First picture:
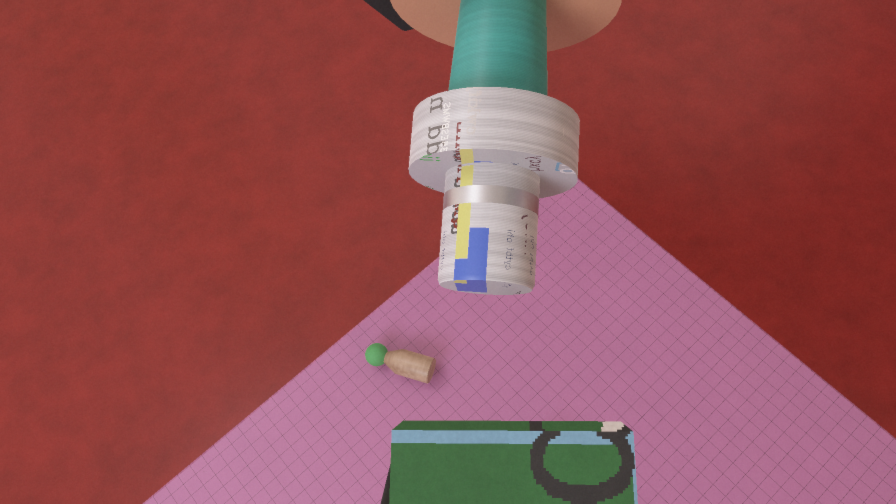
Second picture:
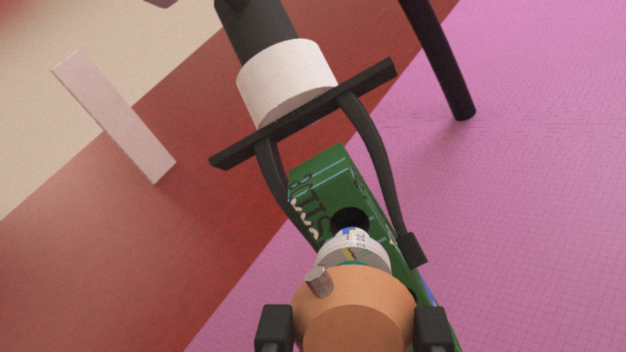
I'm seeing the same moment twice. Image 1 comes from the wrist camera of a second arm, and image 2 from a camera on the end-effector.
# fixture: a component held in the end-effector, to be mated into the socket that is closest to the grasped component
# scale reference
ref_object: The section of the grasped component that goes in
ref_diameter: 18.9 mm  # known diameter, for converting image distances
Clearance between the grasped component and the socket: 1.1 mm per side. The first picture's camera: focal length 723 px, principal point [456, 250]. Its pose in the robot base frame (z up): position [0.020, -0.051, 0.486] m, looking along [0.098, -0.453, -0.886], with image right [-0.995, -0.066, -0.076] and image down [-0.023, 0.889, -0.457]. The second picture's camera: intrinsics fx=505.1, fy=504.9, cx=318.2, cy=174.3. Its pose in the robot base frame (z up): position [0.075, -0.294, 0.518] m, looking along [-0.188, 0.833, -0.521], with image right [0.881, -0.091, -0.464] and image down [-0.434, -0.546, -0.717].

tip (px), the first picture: [485, 287]
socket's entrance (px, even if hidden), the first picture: [490, 429]
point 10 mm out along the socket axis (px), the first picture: [490, 376]
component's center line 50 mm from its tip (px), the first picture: [500, 50]
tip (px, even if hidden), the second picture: [352, 243]
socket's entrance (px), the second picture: [349, 225]
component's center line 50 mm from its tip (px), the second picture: [352, 303]
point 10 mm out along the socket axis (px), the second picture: [351, 234]
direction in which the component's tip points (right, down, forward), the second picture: [0.06, -0.35, 0.94]
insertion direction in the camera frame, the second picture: [-0.04, -0.39, 0.92]
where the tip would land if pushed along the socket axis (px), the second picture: [347, 218]
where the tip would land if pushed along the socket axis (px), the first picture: [486, 428]
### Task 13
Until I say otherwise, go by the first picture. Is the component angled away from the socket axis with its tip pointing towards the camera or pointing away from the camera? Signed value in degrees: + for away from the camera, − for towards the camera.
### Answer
5
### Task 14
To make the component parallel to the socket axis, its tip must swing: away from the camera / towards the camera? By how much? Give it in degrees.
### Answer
towards, 5 deg
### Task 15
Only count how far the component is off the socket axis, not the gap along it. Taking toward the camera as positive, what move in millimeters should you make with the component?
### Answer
-4.3 mm
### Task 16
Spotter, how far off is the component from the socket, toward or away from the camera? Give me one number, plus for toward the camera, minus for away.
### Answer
+4.3 mm
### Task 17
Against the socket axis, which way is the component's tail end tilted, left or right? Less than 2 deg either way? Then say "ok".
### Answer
right
